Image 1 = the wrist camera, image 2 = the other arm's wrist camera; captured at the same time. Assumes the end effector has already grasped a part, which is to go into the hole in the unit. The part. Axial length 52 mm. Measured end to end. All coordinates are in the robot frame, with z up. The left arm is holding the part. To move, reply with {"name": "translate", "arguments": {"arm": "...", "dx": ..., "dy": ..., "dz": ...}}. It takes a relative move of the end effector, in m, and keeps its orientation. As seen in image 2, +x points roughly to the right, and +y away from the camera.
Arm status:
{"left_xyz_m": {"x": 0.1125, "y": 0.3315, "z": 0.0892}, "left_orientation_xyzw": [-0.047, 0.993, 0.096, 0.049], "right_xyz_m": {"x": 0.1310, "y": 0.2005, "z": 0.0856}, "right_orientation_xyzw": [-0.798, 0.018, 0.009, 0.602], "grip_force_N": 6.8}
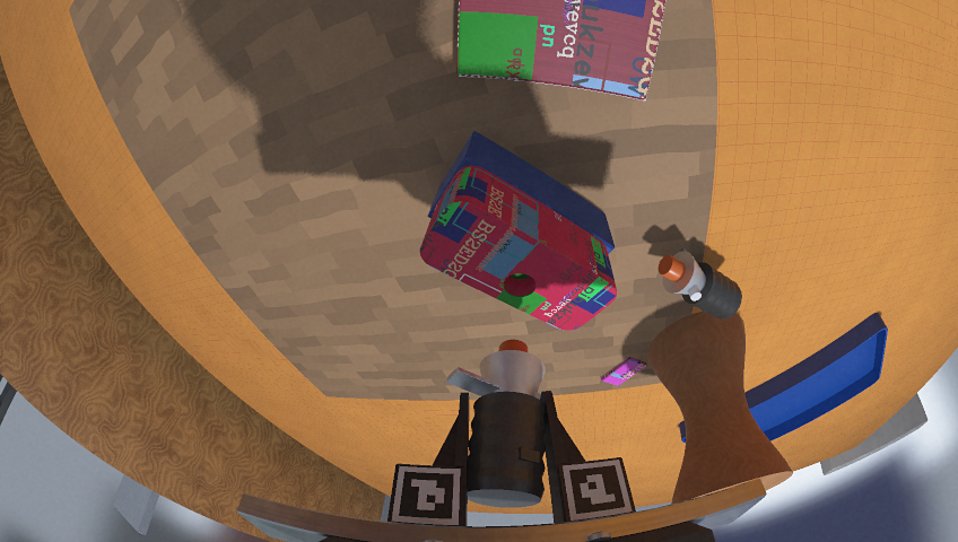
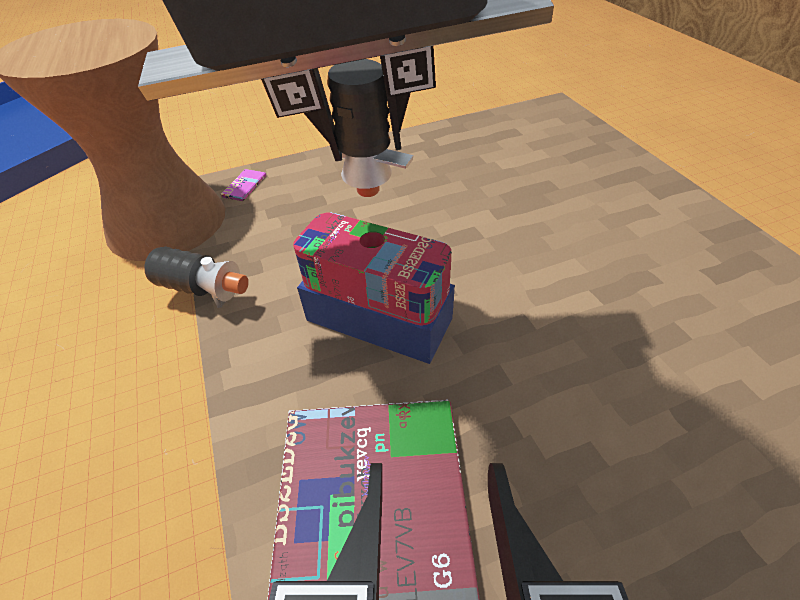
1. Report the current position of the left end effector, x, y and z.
{"x": 0.1125, "y": 0.3315, "z": 0.0892}
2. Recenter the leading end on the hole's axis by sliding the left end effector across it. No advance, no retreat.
{"name": "translate", "arguments": {"arm": "left", "dx": 0.0006, "dy": -0.0127, "dz": 0.0000}}
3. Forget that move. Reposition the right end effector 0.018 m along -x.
{"name": "translate", "arguments": {"arm": "right", "dx": -0.0180, "dy": 0.0000, "dz": 0.0000}}
